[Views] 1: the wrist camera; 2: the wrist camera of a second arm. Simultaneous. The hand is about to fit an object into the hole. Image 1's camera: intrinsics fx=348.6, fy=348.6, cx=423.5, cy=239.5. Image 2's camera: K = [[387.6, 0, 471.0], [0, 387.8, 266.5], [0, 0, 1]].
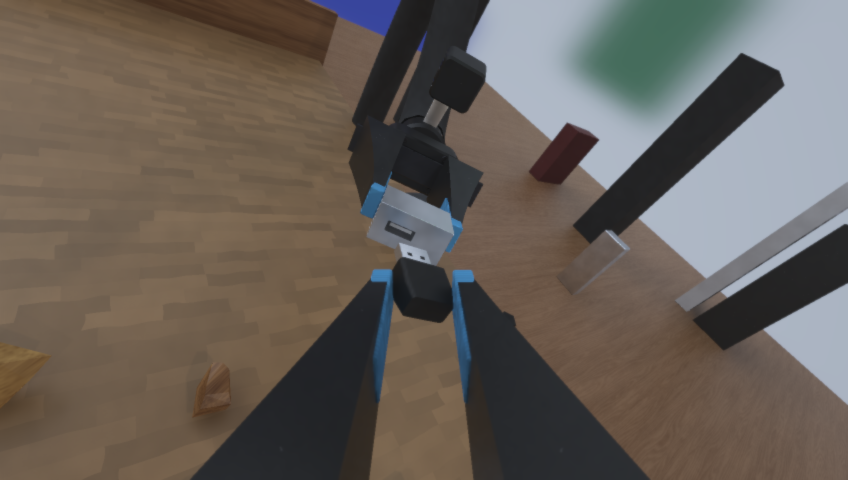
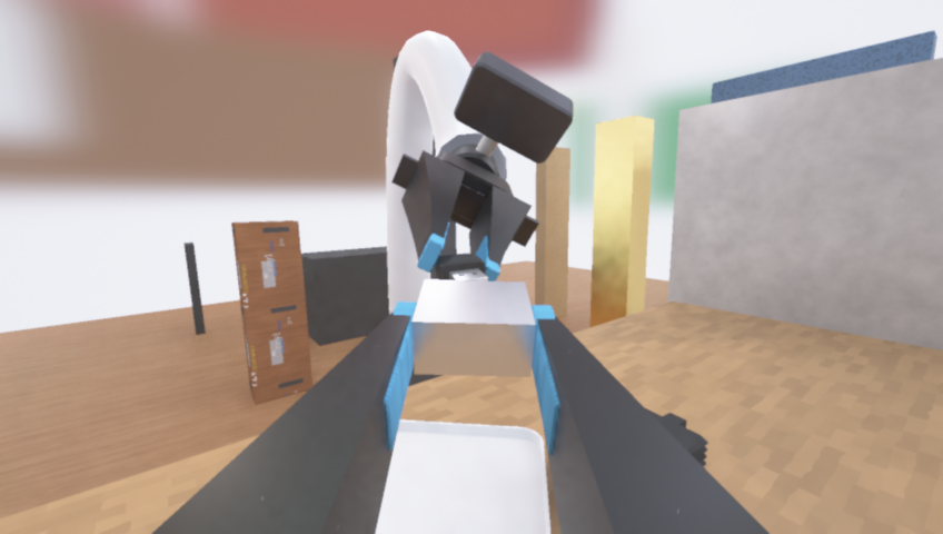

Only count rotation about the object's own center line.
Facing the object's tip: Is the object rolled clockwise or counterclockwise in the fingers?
counterclockwise
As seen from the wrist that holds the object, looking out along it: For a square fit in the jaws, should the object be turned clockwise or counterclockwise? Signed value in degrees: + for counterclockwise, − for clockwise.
29.0
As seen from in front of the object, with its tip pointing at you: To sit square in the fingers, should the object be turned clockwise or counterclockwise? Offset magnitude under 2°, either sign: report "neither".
clockwise
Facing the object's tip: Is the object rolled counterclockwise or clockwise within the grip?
counterclockwise
